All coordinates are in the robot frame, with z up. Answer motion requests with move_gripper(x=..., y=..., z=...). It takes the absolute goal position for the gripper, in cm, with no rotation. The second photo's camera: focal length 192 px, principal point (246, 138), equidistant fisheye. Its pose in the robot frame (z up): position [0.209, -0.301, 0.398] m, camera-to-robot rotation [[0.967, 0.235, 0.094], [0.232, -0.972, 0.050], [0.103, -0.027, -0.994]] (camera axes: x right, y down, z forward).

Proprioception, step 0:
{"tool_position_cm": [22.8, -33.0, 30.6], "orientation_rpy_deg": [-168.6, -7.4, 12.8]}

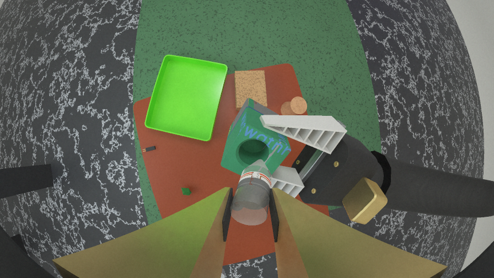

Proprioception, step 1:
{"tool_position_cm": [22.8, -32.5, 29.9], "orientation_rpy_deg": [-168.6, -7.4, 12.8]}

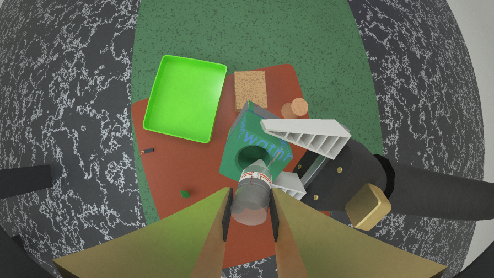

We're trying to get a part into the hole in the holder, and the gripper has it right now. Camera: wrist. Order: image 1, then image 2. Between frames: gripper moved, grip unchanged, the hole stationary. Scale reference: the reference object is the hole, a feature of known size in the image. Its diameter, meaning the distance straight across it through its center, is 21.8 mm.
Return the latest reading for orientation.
[-168.6, -7.4, 12.8]

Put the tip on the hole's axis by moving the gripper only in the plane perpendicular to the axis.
move_gripper(x=22.4, y=-32.6, z=29.9)

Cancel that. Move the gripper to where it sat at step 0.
move_gripper(x=22.8, y=-33.0, z=30.6)
